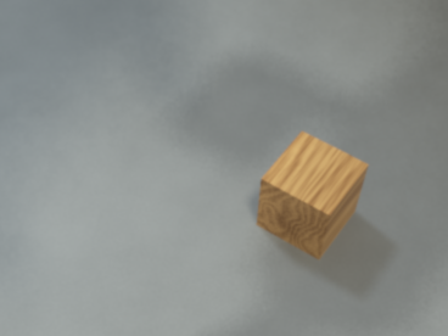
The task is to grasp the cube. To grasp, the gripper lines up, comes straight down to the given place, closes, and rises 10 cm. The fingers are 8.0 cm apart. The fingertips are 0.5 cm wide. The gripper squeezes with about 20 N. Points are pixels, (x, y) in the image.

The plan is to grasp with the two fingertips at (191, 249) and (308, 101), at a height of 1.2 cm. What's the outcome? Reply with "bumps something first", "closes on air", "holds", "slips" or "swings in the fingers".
closes on air
